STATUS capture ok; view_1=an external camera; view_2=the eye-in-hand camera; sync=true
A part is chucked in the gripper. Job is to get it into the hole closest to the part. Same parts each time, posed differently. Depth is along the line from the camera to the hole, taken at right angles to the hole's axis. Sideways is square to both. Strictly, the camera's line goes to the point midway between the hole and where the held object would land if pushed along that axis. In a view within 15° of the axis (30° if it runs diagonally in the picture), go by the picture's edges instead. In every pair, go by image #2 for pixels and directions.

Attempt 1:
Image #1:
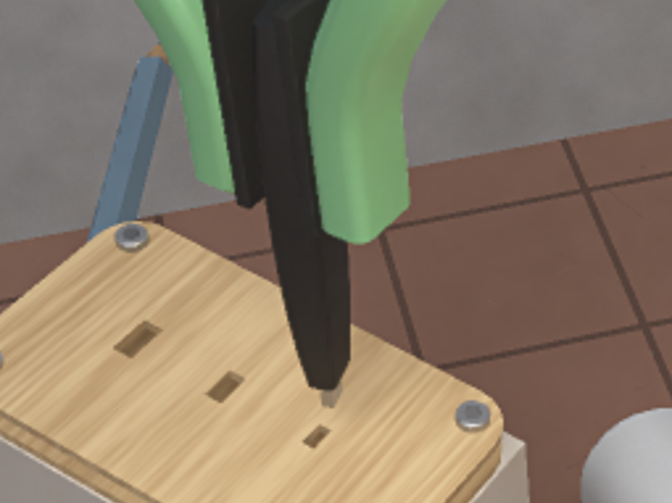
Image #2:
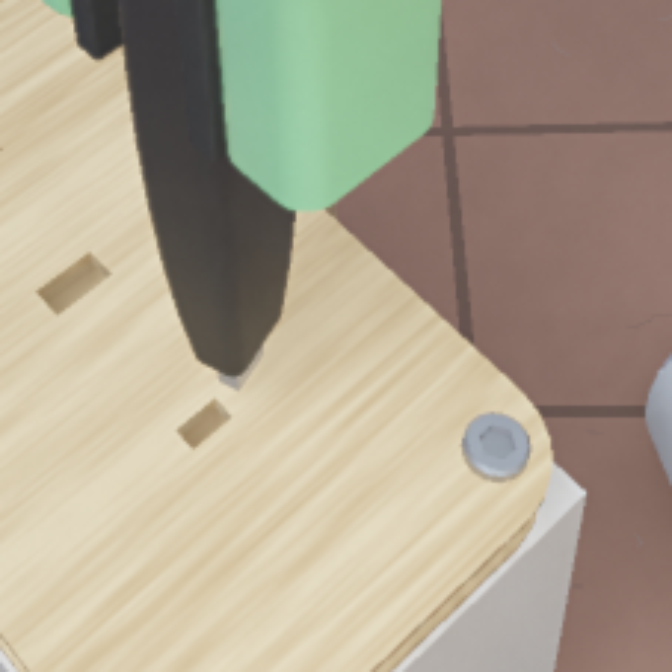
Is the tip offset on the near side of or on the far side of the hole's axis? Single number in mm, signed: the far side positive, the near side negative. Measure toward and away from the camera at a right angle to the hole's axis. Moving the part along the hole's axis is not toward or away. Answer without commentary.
2.4
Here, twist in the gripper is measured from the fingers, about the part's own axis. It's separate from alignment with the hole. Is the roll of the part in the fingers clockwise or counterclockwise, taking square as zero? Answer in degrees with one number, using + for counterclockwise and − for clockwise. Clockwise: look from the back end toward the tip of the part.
18
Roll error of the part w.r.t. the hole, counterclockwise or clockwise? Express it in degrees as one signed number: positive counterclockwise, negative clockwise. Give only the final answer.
18
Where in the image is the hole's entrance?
(204, 423)

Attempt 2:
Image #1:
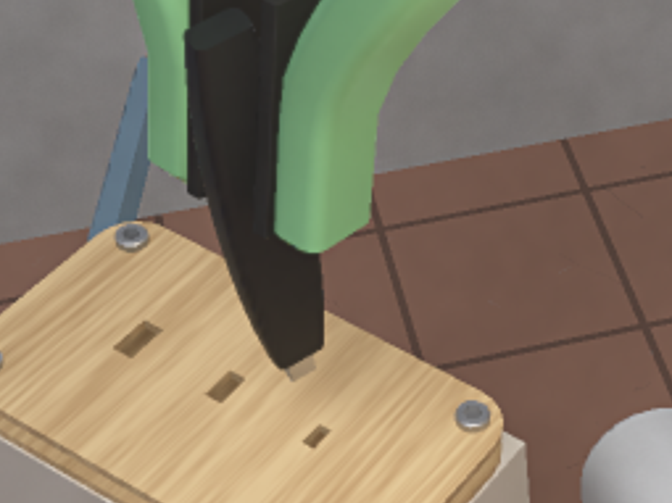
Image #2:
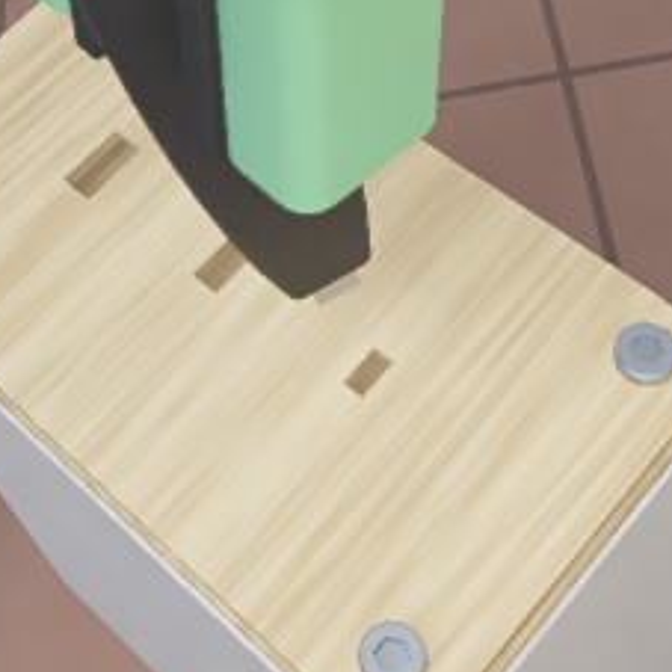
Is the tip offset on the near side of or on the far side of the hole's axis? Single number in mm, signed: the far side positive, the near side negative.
1.9
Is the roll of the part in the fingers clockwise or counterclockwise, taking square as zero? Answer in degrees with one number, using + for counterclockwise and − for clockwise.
-18
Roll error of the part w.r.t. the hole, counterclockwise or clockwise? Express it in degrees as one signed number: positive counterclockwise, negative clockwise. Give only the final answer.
-22
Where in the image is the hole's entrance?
(368, 372)

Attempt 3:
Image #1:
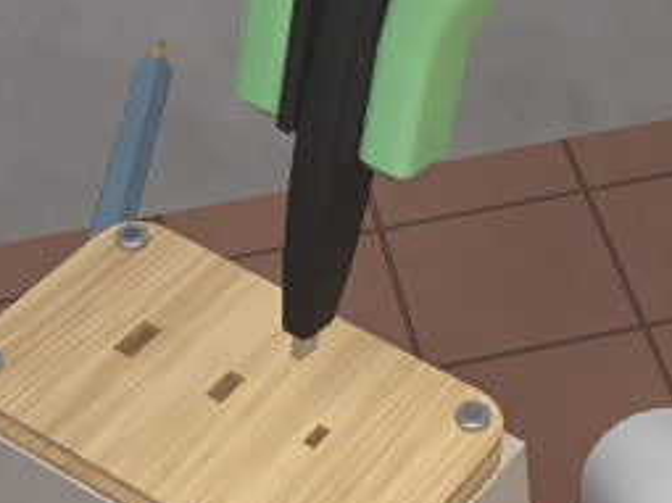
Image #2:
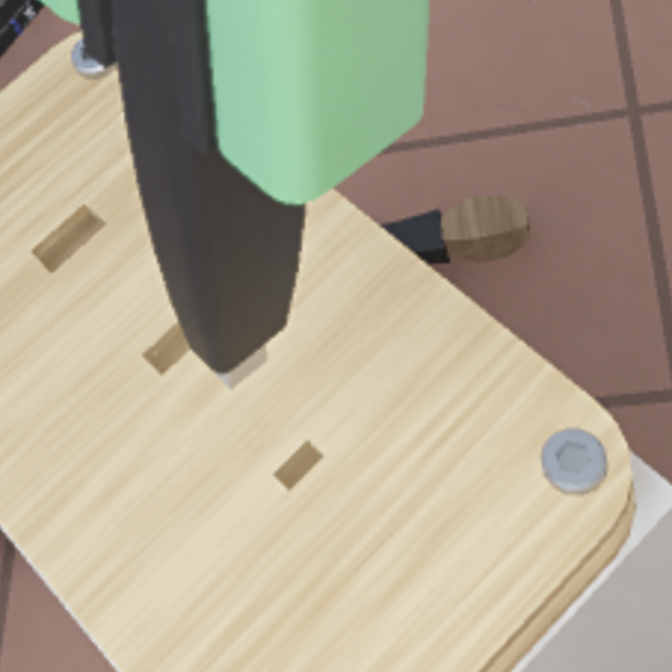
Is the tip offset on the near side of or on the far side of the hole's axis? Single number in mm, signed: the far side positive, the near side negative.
1.5
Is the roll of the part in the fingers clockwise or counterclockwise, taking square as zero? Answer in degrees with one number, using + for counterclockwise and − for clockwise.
0
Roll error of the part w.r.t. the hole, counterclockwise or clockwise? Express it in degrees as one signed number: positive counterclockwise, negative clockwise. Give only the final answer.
1
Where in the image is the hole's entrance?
(298, 464)

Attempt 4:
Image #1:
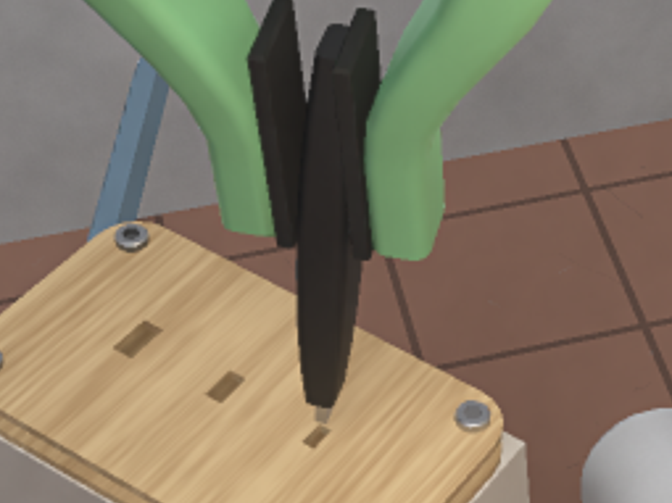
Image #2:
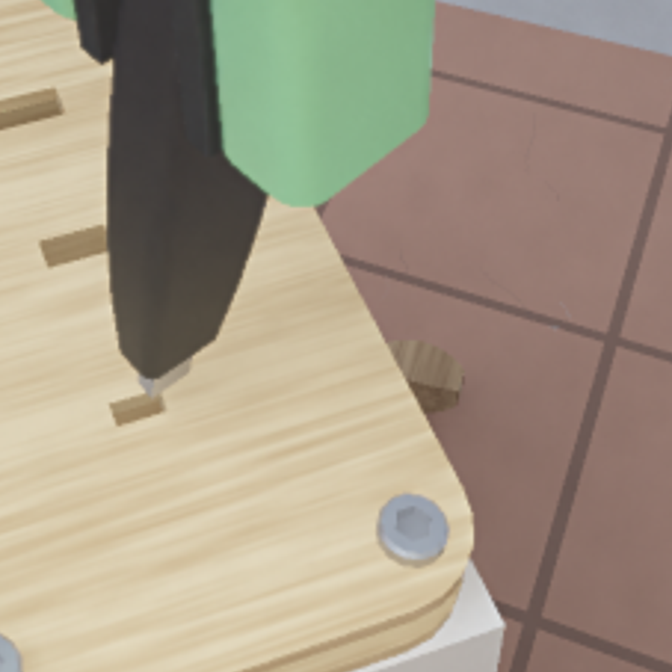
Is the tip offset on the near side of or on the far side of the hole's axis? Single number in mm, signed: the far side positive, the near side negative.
0.8
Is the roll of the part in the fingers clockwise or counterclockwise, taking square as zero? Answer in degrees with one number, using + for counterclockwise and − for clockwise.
0
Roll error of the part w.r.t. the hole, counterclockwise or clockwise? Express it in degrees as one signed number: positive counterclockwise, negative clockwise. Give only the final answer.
21
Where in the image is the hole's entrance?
(138, 407)

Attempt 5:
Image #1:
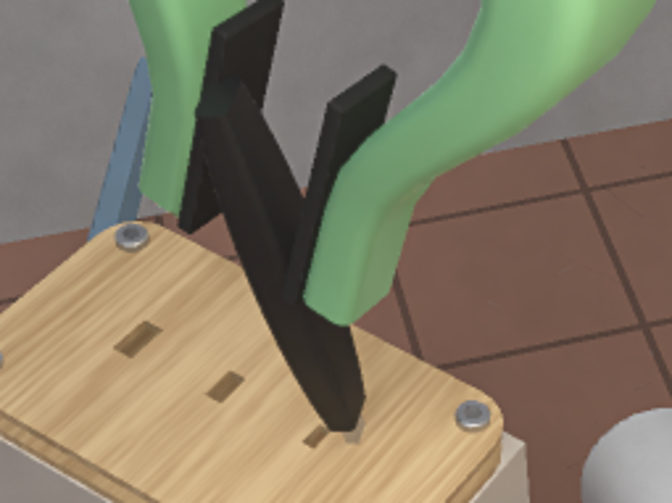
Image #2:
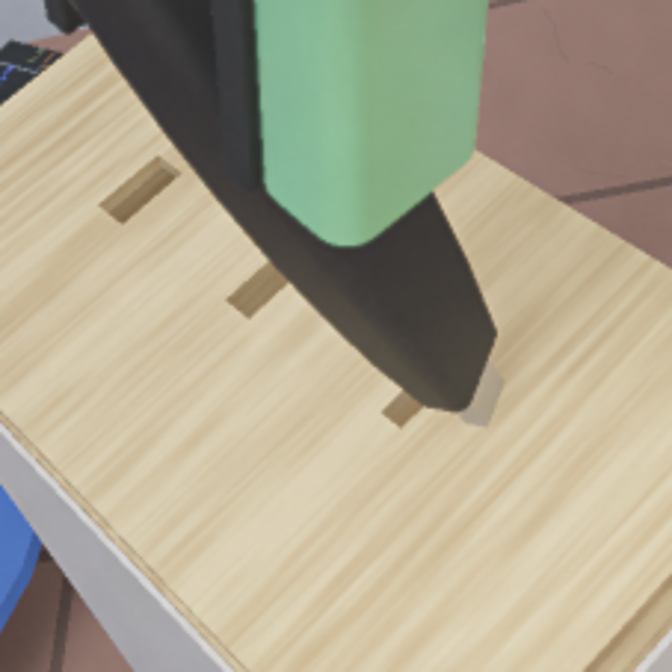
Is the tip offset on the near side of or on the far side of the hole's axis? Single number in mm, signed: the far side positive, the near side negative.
-2.2
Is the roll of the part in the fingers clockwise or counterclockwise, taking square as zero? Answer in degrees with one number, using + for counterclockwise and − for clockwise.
24
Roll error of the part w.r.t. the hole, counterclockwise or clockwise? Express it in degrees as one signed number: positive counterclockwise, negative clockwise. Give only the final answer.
21
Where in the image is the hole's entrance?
(410, 401)
